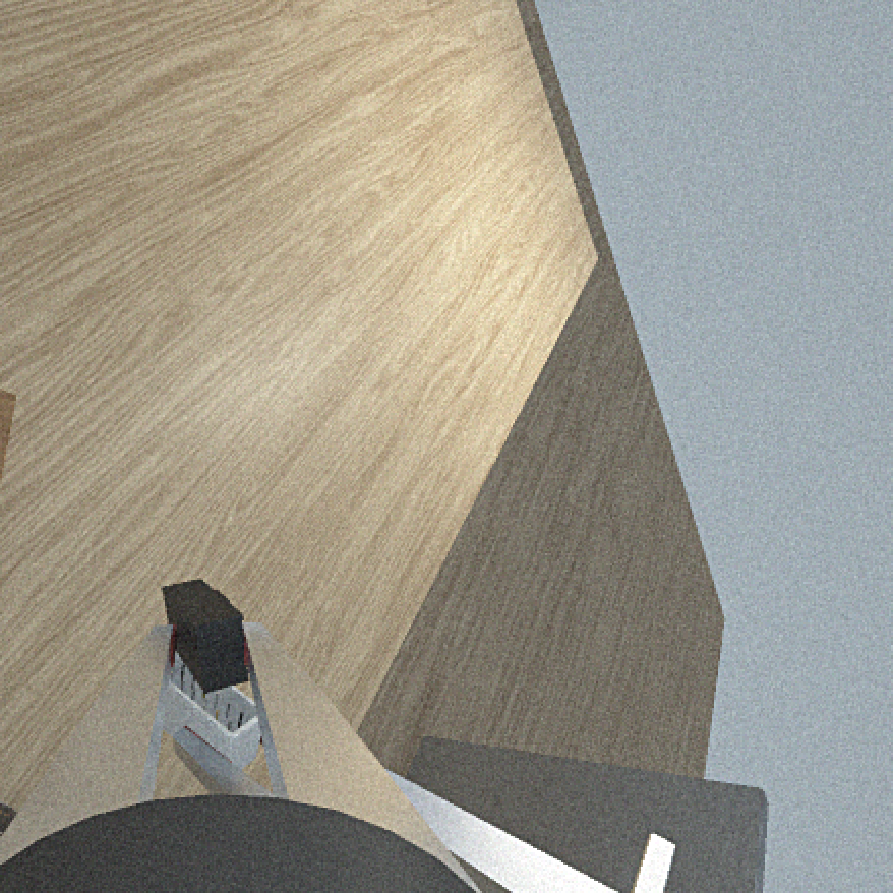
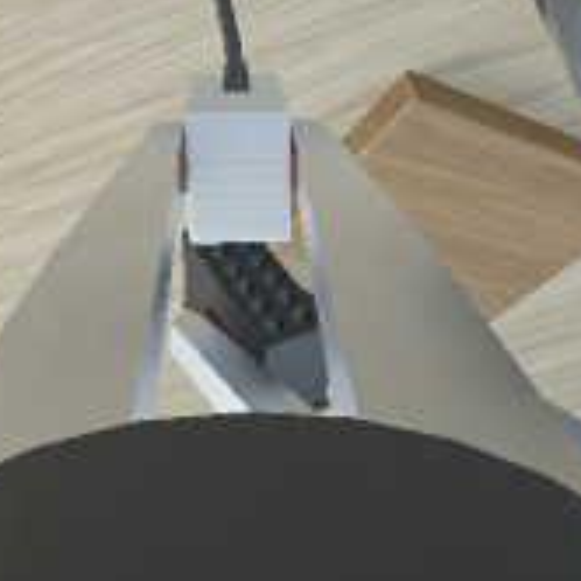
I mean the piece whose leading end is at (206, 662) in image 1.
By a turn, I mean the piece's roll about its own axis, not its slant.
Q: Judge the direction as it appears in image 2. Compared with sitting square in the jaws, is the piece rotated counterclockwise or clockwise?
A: Clockwise
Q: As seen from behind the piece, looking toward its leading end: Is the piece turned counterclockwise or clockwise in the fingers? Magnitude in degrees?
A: 18° counterclockwise
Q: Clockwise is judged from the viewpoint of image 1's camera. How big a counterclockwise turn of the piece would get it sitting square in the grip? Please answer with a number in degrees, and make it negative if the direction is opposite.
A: -18
